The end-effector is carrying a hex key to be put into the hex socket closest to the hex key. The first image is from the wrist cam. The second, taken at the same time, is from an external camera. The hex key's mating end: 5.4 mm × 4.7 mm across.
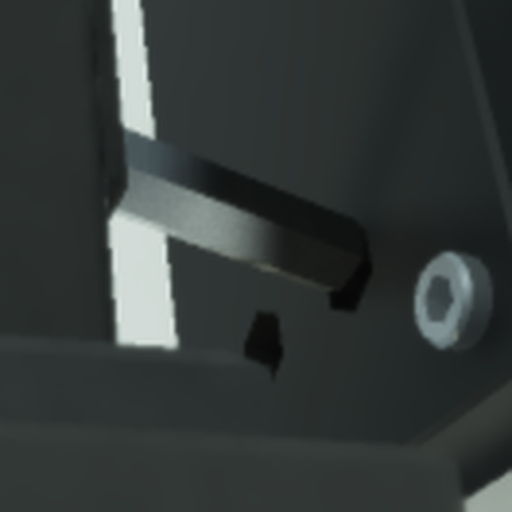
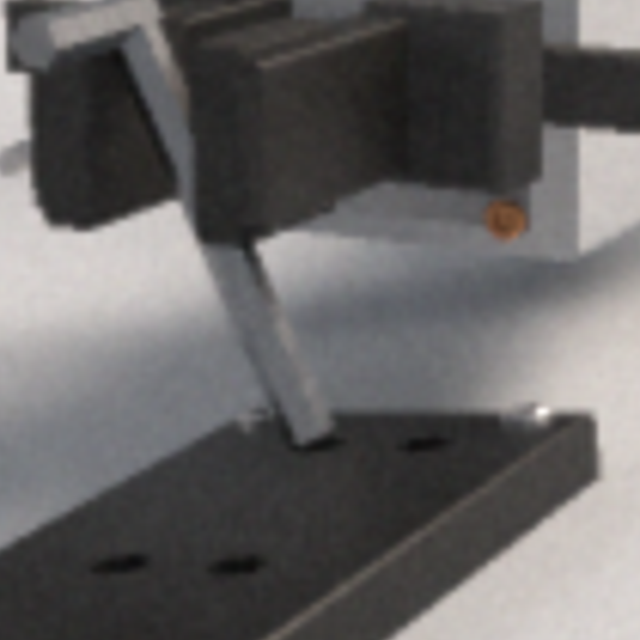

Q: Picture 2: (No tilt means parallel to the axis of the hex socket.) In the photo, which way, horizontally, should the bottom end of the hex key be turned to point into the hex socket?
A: Left

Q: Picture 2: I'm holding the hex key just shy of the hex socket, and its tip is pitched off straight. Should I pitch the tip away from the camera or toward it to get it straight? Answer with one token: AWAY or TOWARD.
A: AWAY

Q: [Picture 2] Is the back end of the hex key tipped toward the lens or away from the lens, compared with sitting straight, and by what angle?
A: Away from the lens, 9°
